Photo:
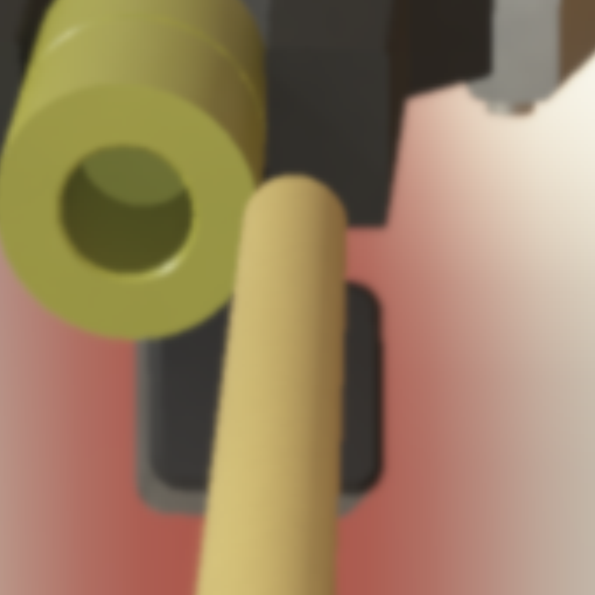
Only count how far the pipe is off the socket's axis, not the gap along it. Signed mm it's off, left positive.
-11.2 mm
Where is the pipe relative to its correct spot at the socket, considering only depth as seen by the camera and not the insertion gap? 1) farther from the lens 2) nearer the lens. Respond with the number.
2
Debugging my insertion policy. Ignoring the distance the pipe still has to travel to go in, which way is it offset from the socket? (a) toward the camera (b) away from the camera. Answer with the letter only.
a
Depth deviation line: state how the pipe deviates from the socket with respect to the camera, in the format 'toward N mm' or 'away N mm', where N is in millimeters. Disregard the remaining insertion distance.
toward 3.1 mm
